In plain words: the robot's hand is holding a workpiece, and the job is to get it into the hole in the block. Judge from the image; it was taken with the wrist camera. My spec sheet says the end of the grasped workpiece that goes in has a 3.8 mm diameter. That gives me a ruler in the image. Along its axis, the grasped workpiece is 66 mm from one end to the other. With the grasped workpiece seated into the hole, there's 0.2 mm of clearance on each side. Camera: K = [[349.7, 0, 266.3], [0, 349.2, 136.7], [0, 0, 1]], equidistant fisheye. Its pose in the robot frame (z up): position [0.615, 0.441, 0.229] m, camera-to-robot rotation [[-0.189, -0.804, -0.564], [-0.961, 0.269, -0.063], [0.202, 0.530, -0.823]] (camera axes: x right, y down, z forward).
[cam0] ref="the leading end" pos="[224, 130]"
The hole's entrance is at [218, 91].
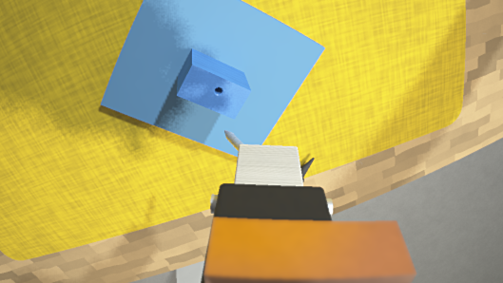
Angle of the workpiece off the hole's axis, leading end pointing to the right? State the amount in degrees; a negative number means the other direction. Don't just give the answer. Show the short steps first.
Leading end at [224, 130]
10 mm back along its center line: [234, 140]
If it were straight, that would be at [227, 142]
The difference has a component of 7.3 px to the right
At about 2.36 px/mm, that's 7.3 / 2.36 = 3.1 mm
Its rear end leans asin(3.1 / 10) = 18° that way, so its leading end points to the left
Final answer: -18
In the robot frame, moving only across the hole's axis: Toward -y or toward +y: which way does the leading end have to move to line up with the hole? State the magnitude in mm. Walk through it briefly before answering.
Move to the right ≈ 0.8 mm, along [-0.09, -1.00, 0.00]
Move away from the viewer ≈ -3.1 mm, along [-1.00, 0.09, 0.00]
y: 0.8 × -1.0 + -3.1 × 0.09 = -1.1 mm
Final answer: 1.1 mm -y
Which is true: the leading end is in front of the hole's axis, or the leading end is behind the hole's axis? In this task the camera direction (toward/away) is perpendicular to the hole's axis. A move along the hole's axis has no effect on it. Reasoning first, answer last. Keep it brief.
Leading end at [224, 130], hole at [218, 91]
Gap along the axis ≈ 35.1 mm
Pushed straight in, it lands at [218, 96]
Its miss has a component of 5.2 px away from the viewer
Scale that way ≈ 1.69 px/mm
Offset = 5.2 / 1.69 = 3.1 mm
Final answer: behind
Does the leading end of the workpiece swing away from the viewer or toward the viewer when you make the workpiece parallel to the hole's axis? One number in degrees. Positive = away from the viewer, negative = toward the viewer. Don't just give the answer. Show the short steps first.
Leading end at [224, 130]
10 mm back along its center line: [234, 140]
If it were straight, that would be at [227, 142]
The difference has a component of 0.2 px toward the viewer
At about 1.97 px/mm, that's 0.2 / 1.97 = 0.1 mm
Its rear end leans asin(0.1 / 10) = 1° that way, so its leading end points away from the viewer
Final answer: -1
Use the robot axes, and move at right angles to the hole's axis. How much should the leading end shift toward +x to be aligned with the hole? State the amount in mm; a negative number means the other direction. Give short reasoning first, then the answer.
Move to the right ≈ 0.8 mm, along [-0.09, -1.00, 0.00]
Move away from the viewer ≈ -3.1 mm, along [-1.00, 0.09, 0.00]
x: 0.8 × -0.09 + -3.1 × -1.0 = 3.0 mm
Final answer: +3.0
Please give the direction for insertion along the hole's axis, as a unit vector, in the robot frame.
[0.00, 0.00, -1.00]
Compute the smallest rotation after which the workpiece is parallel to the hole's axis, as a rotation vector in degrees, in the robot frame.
[-18, 1, 0]
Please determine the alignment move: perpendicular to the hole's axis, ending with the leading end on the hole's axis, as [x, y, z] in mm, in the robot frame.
[3.0, -1.0, 0.0]
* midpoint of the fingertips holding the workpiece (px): [266, 171]
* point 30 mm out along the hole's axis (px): [224, 118]
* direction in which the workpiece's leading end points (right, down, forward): [-0.49, -0.44, 0.75]
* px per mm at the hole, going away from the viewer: 1.7
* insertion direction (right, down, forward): [-0.20, -0.53, 0.82]
